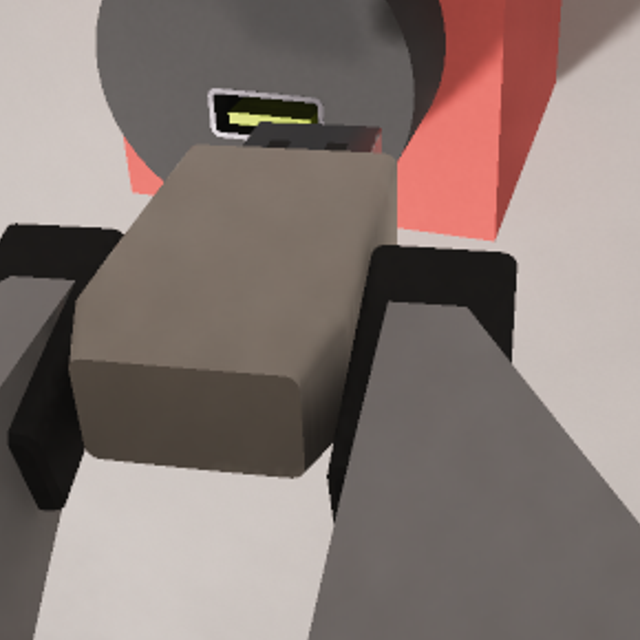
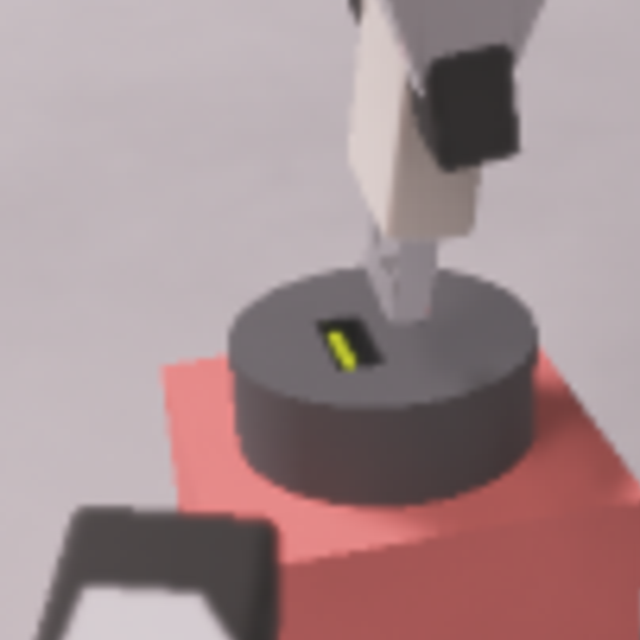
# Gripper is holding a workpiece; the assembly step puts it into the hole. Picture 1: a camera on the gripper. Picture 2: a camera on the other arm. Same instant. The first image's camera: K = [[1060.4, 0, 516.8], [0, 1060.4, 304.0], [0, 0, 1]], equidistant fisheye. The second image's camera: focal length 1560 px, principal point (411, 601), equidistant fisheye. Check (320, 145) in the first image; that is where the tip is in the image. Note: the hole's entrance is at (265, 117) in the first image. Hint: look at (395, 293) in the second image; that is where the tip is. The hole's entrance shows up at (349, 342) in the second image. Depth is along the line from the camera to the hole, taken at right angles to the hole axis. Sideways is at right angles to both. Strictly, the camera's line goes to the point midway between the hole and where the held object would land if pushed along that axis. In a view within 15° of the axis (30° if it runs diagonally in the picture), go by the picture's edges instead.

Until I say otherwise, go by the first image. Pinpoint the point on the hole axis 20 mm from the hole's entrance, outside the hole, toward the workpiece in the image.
(185, 212)

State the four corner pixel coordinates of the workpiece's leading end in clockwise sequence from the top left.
(258, 120), (382, 126), (382, 170), (260, 163)

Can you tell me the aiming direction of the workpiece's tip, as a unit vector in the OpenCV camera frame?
[0.03, -0.51, 0.86]

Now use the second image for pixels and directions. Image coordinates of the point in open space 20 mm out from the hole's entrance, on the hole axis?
(340, 184)

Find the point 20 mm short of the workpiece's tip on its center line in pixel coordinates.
(416, 130)

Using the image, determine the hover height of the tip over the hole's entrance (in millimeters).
10.6 mm

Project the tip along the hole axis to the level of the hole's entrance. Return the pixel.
(398, 377)

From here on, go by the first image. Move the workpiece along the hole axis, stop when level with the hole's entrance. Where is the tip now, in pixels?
(354, 98)

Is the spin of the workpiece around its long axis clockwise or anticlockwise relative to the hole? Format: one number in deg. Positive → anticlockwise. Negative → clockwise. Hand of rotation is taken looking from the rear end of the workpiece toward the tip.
-0.3

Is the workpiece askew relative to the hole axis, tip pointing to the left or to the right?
left

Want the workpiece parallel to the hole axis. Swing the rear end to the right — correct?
no

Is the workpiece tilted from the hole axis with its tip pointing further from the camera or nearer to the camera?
further

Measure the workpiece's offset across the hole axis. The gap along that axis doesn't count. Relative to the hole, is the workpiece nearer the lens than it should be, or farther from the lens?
Nearer

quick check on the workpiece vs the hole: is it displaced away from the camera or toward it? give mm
toward the camera, 8.9 mm
